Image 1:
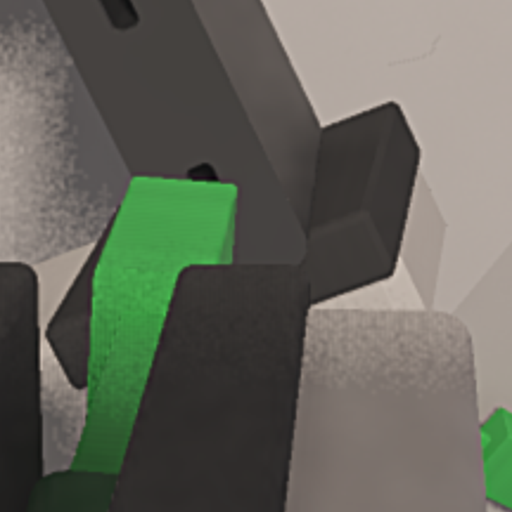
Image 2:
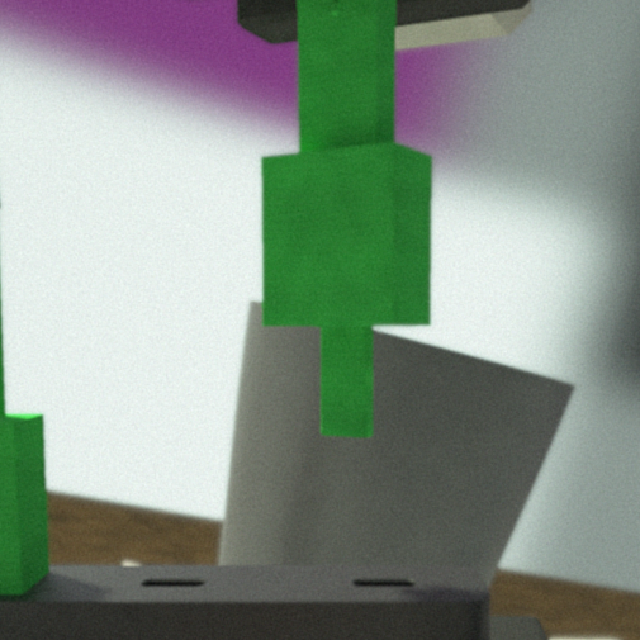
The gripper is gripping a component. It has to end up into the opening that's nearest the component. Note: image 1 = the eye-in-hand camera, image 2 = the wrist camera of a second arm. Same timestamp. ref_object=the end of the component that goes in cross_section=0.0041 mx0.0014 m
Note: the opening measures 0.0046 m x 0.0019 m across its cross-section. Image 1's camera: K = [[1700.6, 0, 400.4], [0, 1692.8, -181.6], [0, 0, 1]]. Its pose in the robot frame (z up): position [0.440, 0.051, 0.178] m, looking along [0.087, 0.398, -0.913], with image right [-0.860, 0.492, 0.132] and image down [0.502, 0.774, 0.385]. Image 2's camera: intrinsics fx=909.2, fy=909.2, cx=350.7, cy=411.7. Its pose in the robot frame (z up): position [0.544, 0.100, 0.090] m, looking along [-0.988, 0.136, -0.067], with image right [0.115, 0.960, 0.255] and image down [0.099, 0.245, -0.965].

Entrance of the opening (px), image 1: (210, 194)
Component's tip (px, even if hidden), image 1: (194, 213)
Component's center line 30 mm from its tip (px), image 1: (122, 458)
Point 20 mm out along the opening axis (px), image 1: (175, 321)
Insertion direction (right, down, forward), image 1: [0.00, -0.17, 0.98]
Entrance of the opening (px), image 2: (384, 582)
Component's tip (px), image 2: (346, 435)
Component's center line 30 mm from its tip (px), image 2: (346, 33)
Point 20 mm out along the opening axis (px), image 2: (385, 321)
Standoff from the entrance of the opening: 11.2 mm
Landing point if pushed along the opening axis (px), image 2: (346, 576)
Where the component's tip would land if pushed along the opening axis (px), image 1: (212, 152)
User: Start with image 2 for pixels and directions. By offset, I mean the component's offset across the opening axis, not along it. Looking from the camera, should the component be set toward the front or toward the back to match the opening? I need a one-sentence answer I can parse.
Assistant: It should be set toward the front.
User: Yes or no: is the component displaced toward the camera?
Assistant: No
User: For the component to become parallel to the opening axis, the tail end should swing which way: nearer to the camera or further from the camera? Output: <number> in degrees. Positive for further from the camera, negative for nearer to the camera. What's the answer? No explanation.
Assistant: 0
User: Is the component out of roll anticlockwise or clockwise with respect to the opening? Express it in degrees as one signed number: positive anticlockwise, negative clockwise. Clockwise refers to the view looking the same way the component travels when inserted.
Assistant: -29
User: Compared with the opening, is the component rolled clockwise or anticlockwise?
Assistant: Clockwise
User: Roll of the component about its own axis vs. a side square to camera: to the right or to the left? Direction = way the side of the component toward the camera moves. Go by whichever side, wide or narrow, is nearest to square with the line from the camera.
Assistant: Left
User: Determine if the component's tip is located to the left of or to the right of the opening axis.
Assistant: Left
